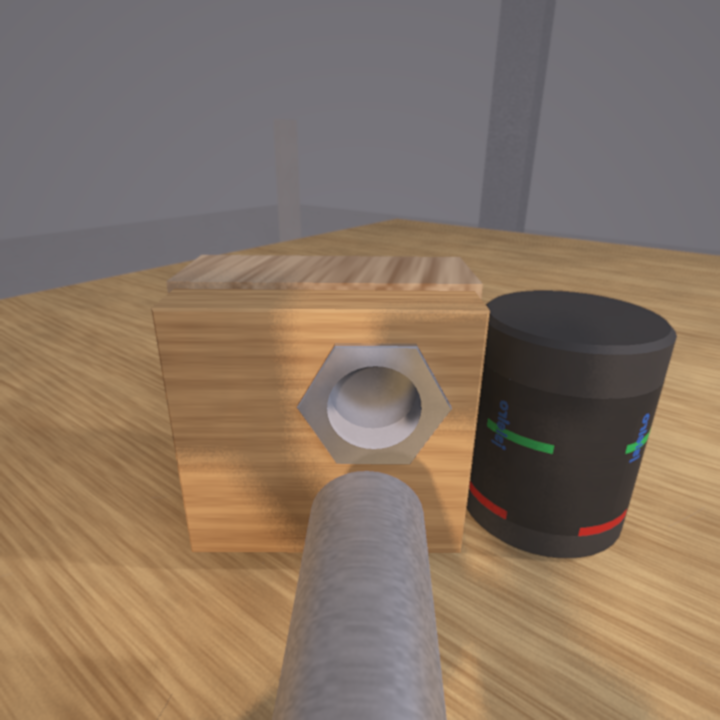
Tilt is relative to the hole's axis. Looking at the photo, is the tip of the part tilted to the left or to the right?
To the right.
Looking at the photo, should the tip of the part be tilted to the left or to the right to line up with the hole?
To the left.
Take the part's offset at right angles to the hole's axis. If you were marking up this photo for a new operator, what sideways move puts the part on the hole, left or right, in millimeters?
Right, 3.1 mm
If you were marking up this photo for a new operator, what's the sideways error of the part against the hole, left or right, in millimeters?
Left, 3.1 mm
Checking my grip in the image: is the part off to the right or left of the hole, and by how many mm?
Left, 3.1 mm
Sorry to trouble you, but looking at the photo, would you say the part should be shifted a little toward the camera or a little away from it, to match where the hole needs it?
toward
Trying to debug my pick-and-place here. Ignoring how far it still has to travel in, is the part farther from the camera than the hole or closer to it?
Farther
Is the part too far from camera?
Yes
